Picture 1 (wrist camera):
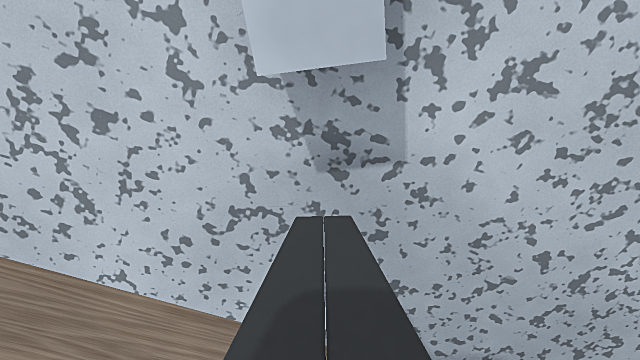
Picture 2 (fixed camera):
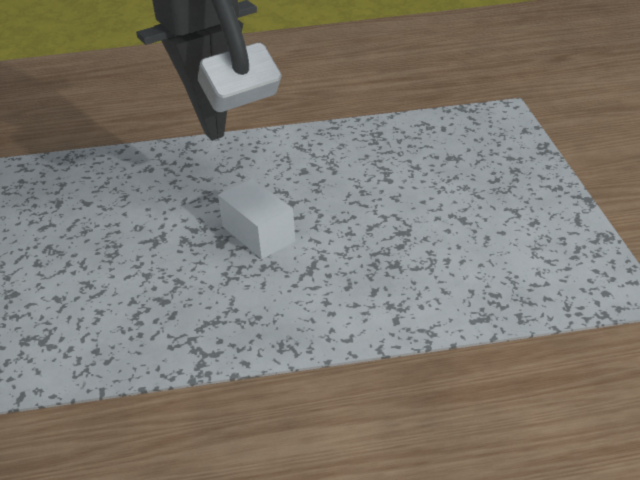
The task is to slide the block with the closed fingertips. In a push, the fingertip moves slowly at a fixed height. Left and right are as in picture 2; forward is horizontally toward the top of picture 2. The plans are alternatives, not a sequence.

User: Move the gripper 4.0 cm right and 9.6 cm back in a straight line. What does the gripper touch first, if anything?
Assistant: Nothing

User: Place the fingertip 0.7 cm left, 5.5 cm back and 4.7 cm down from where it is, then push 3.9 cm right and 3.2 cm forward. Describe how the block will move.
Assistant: It slides, and turns clockwise by about 50° (seen from above).

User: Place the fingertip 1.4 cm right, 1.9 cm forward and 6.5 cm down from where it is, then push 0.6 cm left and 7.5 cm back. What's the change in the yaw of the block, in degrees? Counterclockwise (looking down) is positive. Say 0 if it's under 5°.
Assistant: 27

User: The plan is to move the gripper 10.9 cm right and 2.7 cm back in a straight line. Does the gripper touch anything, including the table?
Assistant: No

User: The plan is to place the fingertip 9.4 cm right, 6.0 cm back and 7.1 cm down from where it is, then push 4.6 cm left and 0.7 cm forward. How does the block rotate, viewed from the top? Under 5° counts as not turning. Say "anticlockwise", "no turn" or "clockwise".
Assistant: clockwise

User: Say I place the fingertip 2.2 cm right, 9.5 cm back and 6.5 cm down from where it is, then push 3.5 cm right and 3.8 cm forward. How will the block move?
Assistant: It slides, and turns counterclockwise by about 50° (seen from above).

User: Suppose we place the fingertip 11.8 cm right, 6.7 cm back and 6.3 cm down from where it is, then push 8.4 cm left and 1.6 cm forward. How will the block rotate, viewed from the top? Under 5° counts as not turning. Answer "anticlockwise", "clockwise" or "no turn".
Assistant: clockwise

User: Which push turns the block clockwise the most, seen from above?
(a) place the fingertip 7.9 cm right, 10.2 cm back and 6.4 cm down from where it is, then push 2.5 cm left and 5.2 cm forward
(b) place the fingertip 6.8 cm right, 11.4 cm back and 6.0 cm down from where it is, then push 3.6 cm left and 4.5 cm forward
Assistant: (b)
